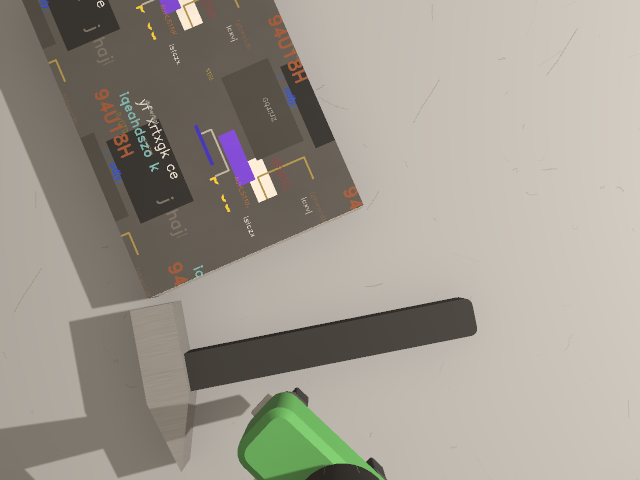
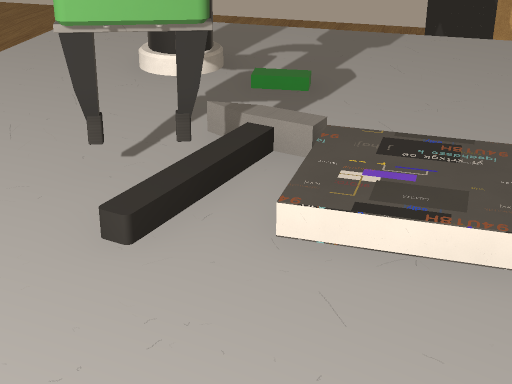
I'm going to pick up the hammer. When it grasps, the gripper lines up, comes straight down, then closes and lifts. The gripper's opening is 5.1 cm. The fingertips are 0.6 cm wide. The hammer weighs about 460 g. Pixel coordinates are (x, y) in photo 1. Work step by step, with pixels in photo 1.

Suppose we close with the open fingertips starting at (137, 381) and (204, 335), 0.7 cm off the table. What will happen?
Way in: clear.
The fingers overlap it by 1.9 cm from their tips.
Width at the pads: 3.2 cm
Once gripped, the pads press on it about 20° from head-on.
Weight: about 460 g
Center of mass: (185, 366), 1.1 cm horizontally from the middle of where it's gripped
The pads can hold that.
Answer: It's held firmly, and lifts cleanly.
